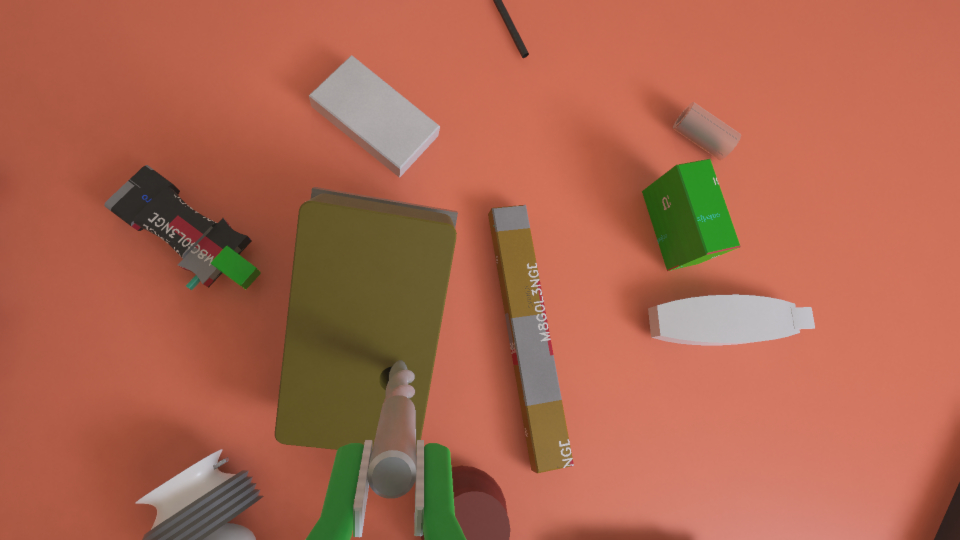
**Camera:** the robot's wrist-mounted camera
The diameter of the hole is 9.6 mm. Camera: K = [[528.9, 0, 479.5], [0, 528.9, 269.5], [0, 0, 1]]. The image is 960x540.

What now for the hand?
Swing the gripped bit's tail end 13.5 deg away from the camera, pivoting on its leading end. Move the gripped bit 0.003 m left and 0.004 m away from the camera. Then guide it straight in.

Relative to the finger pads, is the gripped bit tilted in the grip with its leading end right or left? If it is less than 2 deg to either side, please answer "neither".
neither
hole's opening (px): (393, 379)
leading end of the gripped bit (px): (402, 371)
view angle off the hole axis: 25.4 deg
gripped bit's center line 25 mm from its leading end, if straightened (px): (399, 408)
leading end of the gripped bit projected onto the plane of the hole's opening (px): (402, 370)
